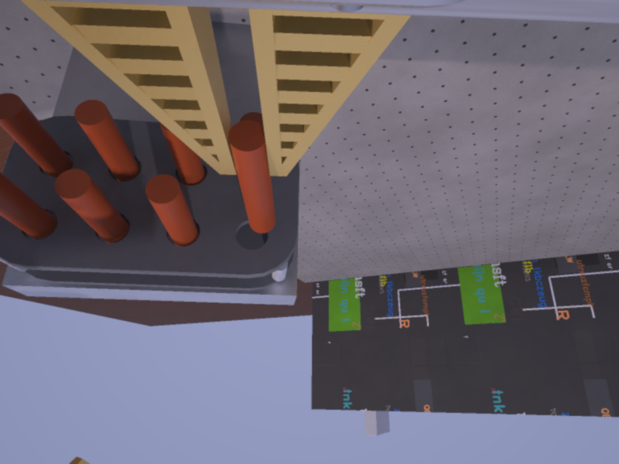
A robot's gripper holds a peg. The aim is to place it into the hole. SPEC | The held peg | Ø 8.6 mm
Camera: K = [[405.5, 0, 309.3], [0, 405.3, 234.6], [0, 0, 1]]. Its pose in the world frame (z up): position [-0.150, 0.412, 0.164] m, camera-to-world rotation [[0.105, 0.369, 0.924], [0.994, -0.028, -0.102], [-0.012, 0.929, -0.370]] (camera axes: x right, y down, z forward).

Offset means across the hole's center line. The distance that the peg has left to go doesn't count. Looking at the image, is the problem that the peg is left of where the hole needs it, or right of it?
It's right of it.

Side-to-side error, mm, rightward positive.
3.6 mm

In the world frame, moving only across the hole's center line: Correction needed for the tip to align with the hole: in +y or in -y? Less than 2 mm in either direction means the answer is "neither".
-y

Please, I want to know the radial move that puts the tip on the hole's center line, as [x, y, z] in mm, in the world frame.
[-0.7, -3.2, 3.6]

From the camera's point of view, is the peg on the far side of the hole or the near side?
The far side

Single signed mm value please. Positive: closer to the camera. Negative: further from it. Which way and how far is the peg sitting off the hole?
-3.3

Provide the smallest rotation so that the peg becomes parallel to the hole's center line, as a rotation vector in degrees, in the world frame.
[0, 1, -4]

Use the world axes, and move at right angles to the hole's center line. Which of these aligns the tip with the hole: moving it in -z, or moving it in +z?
+z

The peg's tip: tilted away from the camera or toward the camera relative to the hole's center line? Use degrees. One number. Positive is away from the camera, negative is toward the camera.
-2

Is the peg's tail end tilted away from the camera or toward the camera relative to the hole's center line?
away
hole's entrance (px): (252, 234)
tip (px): (262, 221)
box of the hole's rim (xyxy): [235, 219, 268, 249]
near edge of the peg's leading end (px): (262, 233)
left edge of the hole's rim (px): (235, 235)
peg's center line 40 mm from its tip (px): (250, 149)
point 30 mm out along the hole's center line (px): (248, 192)
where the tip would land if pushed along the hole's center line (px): (262, 225)
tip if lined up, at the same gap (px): (251, 230)
